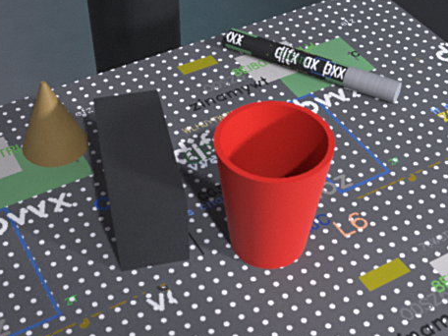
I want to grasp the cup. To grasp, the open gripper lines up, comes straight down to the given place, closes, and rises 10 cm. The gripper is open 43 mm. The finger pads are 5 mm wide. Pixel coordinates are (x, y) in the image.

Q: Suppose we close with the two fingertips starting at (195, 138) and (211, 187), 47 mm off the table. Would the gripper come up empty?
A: Yes.
